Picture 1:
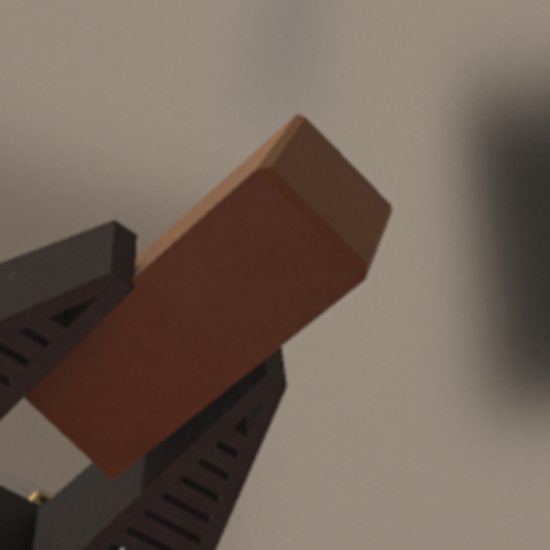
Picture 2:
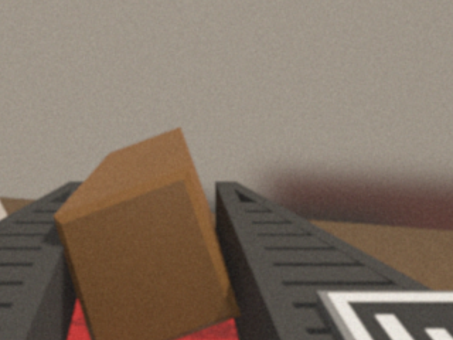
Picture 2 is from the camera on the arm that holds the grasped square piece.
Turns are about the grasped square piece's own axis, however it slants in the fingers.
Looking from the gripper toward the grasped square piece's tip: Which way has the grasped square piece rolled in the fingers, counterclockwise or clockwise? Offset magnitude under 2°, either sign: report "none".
counterclockwise
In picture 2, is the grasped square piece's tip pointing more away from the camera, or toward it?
away
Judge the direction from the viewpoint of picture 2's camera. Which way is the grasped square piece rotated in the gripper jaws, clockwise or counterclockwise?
counterclockwise
